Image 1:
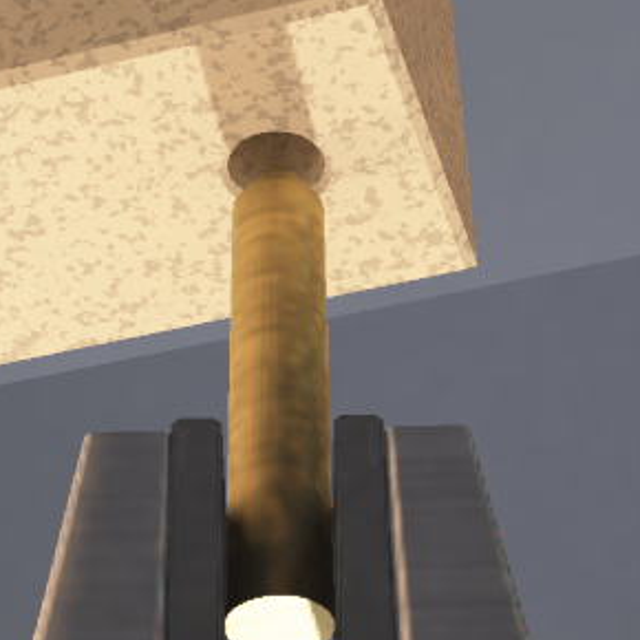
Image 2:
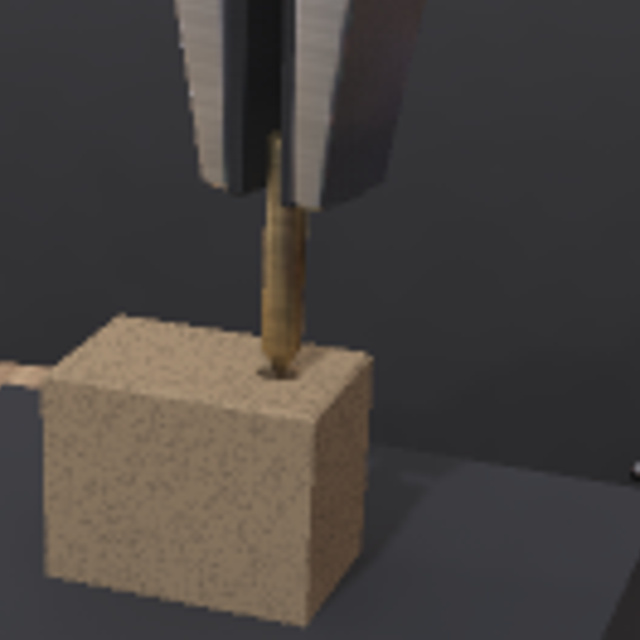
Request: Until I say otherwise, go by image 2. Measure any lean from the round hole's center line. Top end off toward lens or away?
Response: away
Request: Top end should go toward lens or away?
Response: toward
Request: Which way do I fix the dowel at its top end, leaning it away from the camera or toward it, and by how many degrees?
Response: Toward the camera, 1.5°
